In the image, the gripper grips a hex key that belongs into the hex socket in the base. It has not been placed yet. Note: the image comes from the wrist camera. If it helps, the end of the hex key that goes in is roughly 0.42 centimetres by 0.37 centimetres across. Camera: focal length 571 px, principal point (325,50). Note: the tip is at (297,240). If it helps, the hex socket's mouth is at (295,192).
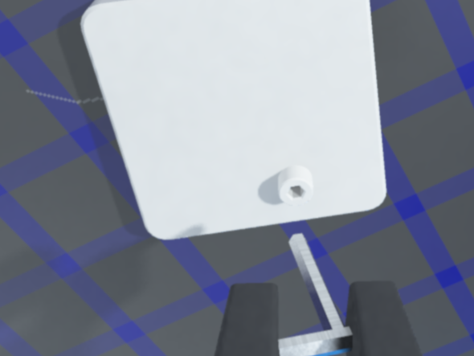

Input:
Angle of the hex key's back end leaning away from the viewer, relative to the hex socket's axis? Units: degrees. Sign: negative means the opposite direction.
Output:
-9
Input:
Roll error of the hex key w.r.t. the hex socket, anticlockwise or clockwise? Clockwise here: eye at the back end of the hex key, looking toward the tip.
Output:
Clockwise
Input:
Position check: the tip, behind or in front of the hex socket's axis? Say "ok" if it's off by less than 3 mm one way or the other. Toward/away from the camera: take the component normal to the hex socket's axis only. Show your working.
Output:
Tip at (297,240), hex socket at (295,192)
Gap along the axis ≈ 20.3 mm
Pushed straight in, it lands at (294,186)
Its miss has a component of 6.4 px toward the viewer
Scale that way ≈ 2.95 px/mm
Offset = 6.4 / 2.95 = 2.2 mm
So: ok
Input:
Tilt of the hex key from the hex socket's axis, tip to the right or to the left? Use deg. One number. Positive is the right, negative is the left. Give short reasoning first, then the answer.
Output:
Tip at (297,240)
30 mm back along its center line: (334,328)
If it were straight, that would be at (303,352)
The difference has a component of 32.3 px to the right
At about 5.21 px/mm, that's 32.3 / 5.21 = 6.2 mm
Its back end leans asin(6.2 / 30) = 12° that way, so its tip points to the left
So: -12
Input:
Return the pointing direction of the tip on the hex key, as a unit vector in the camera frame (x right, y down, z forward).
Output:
[-0.28, -0.25, 0.93]
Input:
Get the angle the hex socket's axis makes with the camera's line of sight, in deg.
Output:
39
